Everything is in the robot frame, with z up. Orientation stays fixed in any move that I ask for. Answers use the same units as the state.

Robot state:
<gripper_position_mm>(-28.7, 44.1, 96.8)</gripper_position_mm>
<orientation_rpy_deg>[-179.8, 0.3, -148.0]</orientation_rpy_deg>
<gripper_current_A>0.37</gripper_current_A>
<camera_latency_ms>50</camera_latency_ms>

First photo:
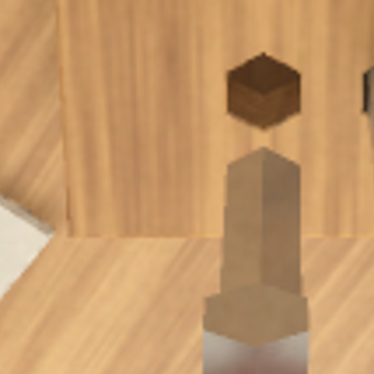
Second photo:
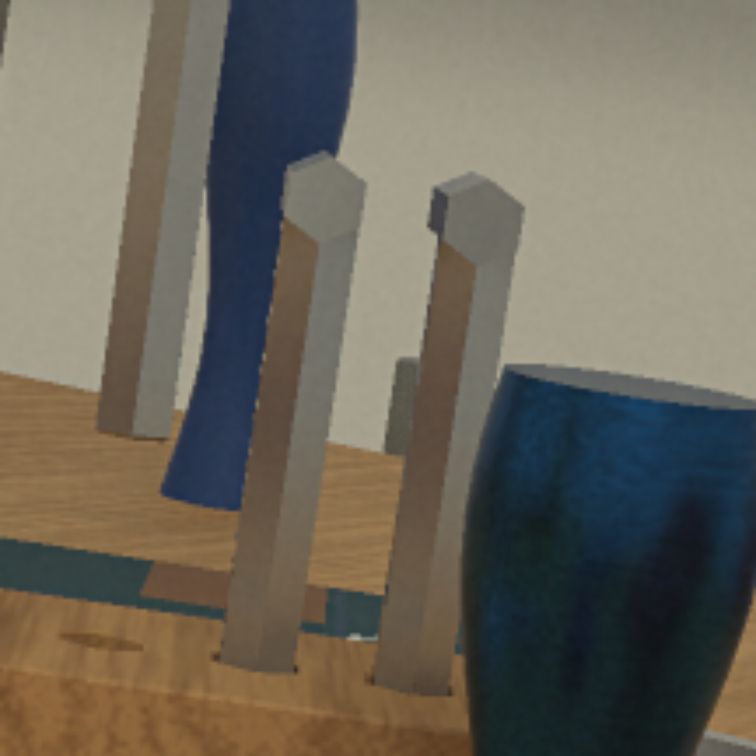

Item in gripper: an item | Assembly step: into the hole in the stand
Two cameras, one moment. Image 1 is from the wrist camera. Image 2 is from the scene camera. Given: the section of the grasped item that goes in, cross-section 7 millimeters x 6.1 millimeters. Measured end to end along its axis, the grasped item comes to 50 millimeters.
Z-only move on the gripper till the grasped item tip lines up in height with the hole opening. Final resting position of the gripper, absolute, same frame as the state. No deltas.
(-28.7, 44.1, 79.8)
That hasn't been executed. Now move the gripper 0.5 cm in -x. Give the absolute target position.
(-33.7, 44.1, 96.8)
